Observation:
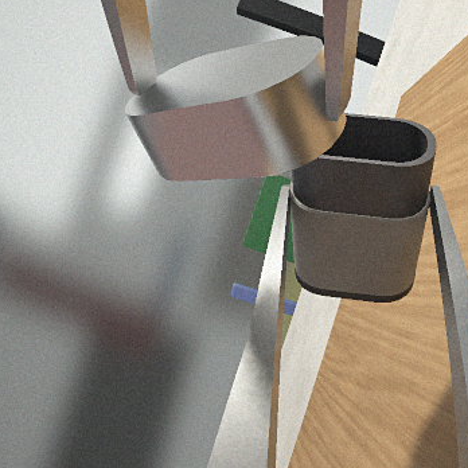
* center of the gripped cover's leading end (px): [246, 141]
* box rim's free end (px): [363, 136]
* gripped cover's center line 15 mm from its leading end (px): [219, 80]
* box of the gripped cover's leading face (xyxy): [158, 104, 346, 181]
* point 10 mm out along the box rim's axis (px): [365, 106]
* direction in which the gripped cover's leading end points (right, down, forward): [0.27, 0.75, 0.60]
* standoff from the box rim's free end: 18 mm
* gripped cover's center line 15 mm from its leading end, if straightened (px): [239, 79]
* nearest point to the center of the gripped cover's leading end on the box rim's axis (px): [366, 80]
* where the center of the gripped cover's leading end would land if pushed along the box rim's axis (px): [254, 202]

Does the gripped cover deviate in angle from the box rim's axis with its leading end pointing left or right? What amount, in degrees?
right, 16.5°

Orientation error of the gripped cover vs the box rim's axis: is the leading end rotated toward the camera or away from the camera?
toward

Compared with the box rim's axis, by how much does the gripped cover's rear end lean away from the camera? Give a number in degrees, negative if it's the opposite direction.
5.4

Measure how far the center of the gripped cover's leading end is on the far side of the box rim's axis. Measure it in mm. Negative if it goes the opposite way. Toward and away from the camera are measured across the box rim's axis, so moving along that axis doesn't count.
-26

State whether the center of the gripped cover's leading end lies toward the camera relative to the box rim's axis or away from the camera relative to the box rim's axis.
toward

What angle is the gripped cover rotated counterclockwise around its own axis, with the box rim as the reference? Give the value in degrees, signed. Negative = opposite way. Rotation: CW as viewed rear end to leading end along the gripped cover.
-9.7

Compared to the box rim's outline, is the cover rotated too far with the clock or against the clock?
with

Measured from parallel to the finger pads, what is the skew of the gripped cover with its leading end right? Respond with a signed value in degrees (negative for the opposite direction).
15.4
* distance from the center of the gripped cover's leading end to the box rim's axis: 39 mm
